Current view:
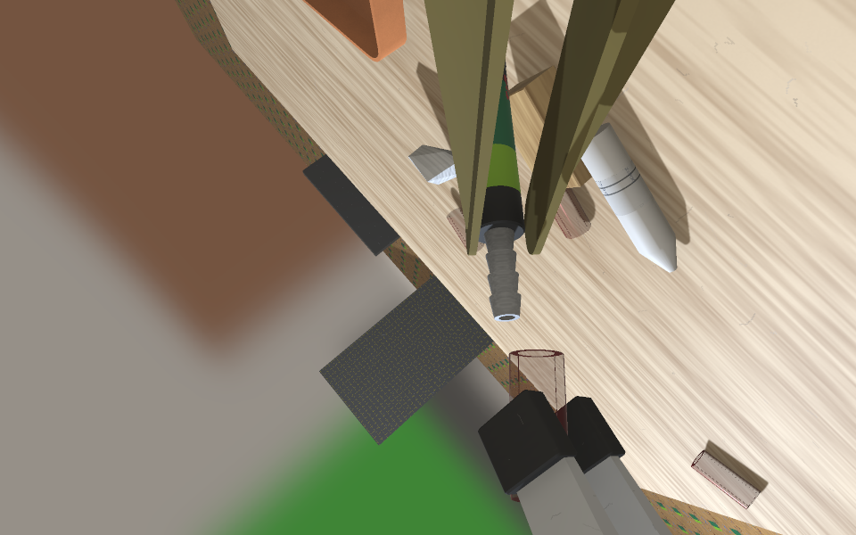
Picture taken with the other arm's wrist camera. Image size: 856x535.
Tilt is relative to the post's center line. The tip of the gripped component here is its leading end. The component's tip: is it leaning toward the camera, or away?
toward
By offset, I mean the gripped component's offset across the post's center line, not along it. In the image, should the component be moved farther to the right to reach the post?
No
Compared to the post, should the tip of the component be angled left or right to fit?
Left.
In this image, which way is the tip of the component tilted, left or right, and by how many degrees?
Right, 4.7 degrees
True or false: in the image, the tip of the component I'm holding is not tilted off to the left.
True
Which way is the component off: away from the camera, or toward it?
toward
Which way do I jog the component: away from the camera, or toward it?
away
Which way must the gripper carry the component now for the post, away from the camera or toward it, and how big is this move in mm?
Away from the camera, 3.3 mm.
